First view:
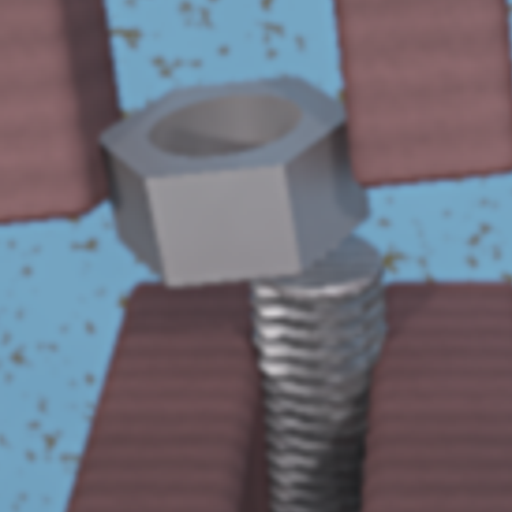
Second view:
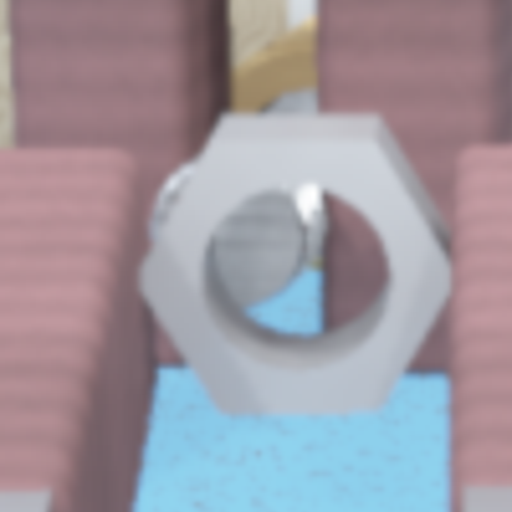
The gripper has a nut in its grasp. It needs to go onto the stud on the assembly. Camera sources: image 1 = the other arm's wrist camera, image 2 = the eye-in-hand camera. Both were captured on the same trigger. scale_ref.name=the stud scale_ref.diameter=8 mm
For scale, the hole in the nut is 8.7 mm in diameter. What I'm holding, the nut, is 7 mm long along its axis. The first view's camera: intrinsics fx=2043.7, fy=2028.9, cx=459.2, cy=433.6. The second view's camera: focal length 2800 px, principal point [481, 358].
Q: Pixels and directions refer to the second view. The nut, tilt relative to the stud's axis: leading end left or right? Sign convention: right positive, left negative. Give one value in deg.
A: -6.2

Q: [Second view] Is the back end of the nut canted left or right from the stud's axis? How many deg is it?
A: right, 6.2°

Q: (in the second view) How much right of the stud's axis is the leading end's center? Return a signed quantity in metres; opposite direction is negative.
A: +0.0041

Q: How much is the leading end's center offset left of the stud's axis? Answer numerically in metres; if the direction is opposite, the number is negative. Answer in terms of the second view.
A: -0.0041

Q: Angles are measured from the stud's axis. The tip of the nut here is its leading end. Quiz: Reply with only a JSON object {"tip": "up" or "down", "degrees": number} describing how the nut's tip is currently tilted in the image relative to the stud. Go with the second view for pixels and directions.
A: {"tip": "up", "degrees": 1.6}
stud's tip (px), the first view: [316, 258]
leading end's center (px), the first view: [245, 233]
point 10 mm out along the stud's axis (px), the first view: [309, 100]
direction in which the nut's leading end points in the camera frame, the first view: [0.11, 0.84, 0.52]
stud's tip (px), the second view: [227, 236]
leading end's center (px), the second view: [305, 246]
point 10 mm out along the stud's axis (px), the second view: [185, 276]
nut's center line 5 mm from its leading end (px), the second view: [298, 270]
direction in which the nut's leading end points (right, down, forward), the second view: [0.00, -0.26, 0.97]
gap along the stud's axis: 0.0016 m
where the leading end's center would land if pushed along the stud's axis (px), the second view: [310, 240]
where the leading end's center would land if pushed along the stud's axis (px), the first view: [246, 257]
